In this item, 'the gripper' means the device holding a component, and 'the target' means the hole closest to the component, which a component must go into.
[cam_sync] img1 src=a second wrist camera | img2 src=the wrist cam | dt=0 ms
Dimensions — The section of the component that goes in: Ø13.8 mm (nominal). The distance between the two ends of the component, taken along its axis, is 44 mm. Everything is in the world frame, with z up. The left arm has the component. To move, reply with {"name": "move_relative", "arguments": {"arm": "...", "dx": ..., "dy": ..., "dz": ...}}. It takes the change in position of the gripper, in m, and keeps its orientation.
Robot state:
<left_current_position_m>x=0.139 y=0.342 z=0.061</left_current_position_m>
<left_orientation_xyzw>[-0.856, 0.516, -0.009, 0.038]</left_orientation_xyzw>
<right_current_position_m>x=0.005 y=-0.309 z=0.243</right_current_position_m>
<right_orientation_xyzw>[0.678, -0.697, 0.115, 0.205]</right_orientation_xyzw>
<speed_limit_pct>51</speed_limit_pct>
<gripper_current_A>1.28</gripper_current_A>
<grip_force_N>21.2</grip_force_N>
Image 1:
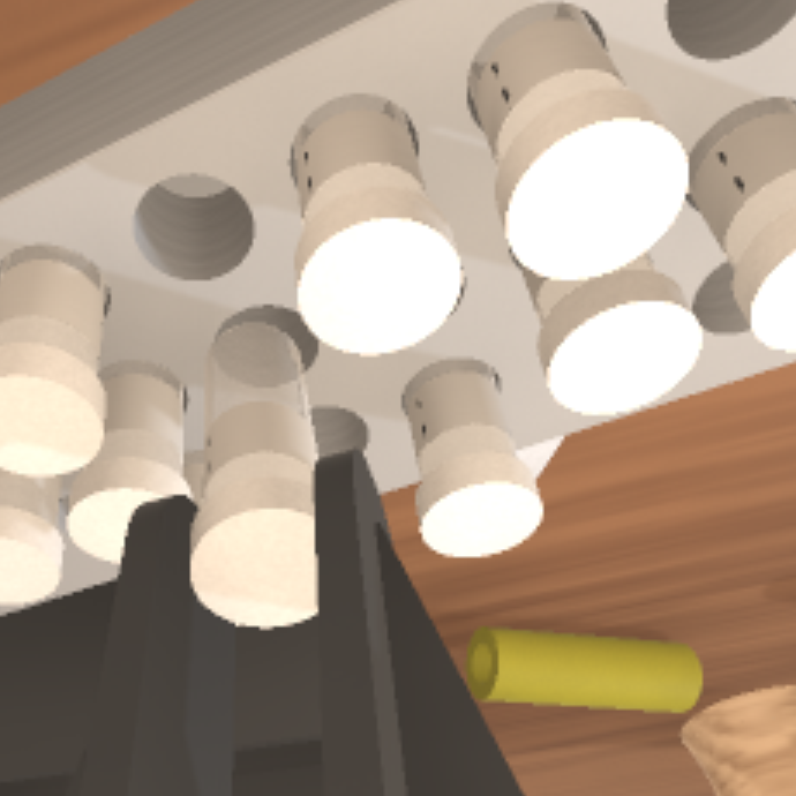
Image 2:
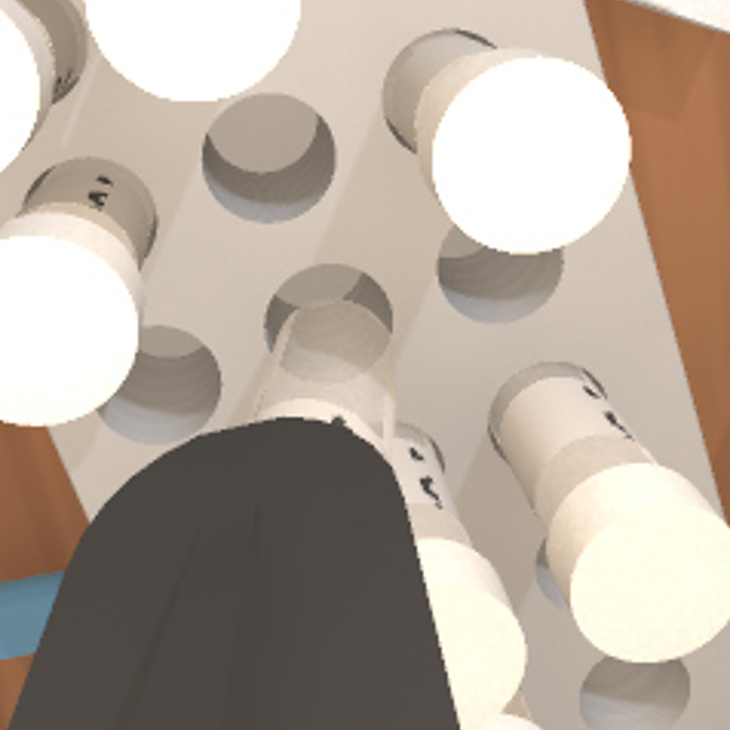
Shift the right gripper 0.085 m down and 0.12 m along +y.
{"name": "move_relative", "arguments": {"arm": "right", "dx": 0.000, "dy": 0.120, "dz": -0.085}}
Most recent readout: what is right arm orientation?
[0.678, -0.697, 0.115, 0.205]
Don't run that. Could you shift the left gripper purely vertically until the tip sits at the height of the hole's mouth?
{"name": "move_relative", "arguments": {"arm": "left", "dx": 0.000, "dy": 0.000, "dz": -0.003}}
